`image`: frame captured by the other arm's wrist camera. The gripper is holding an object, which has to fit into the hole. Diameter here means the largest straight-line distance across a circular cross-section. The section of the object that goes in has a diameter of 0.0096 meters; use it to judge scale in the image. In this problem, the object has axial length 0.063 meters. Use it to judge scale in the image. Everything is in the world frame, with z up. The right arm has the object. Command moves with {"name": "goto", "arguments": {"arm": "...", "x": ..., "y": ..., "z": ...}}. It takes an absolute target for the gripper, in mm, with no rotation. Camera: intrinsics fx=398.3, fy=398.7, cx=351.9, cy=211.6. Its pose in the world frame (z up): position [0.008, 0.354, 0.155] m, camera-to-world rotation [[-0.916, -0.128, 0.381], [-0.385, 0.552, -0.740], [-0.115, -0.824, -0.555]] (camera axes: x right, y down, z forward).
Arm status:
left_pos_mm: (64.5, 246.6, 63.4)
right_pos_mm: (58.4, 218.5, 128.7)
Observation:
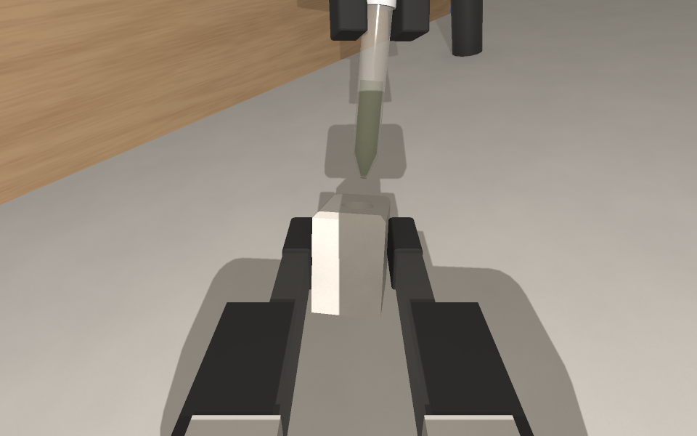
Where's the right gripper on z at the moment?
128.7
